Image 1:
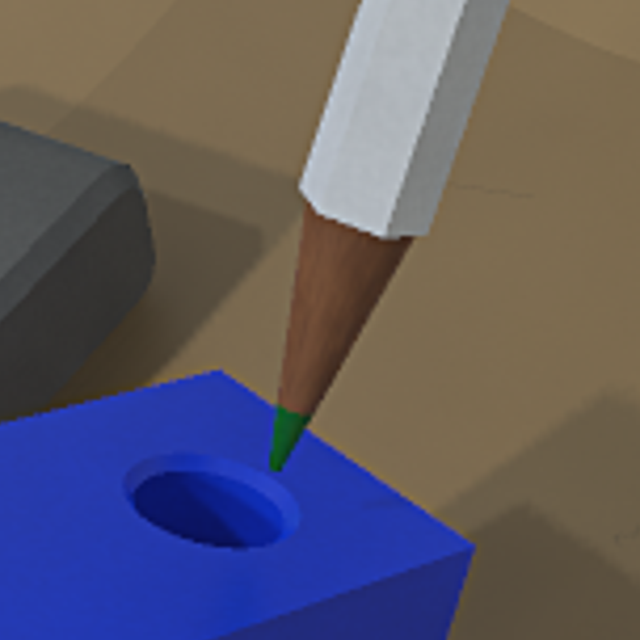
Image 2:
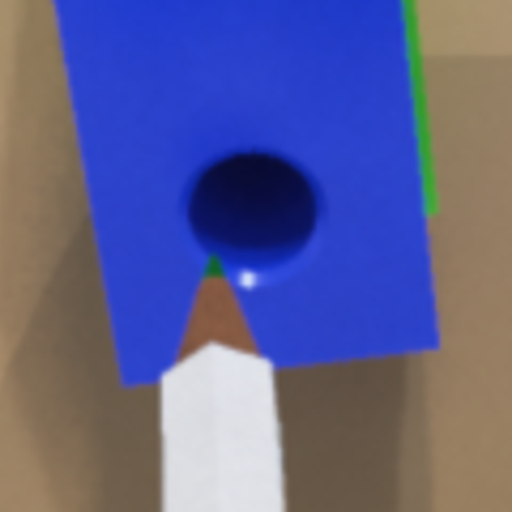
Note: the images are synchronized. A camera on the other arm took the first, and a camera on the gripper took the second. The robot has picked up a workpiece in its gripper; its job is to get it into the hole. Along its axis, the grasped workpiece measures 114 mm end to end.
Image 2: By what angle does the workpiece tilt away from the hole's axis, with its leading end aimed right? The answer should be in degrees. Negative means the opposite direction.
-3
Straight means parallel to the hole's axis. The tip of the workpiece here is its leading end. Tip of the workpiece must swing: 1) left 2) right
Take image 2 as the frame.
2
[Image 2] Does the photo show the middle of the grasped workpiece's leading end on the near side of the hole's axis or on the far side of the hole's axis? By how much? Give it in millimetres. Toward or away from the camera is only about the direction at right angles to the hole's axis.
2.3 mm to the far side
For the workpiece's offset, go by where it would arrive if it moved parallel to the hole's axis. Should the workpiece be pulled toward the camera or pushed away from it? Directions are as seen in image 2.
pulled
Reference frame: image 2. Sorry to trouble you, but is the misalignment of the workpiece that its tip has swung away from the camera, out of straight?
No
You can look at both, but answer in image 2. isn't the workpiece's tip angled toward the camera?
yes
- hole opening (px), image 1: (212, 499)
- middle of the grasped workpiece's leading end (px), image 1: (274, 468)
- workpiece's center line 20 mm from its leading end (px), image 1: (355, 235)
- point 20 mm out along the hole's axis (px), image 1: (272, 275)
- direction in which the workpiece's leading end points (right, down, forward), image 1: [-0.35, 0.90, 0.25]
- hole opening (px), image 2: (252, 217)
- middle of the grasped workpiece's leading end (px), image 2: (213, 259)
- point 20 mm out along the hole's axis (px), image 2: (251, 310)
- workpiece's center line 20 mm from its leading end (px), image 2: (219, 381)
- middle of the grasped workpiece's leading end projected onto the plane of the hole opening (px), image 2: (214, 239)
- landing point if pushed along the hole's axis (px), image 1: (261, 518)
